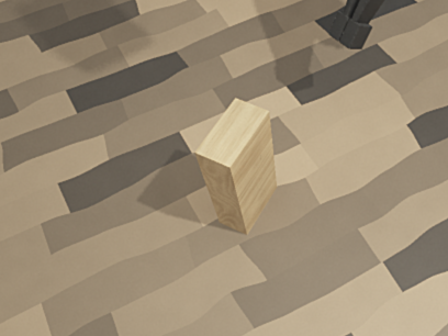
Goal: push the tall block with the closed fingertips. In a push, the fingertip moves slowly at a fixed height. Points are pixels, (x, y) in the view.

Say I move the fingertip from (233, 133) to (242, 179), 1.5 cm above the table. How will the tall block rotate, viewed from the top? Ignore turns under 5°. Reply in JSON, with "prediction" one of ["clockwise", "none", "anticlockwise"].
{"prediction": "clockwise"}
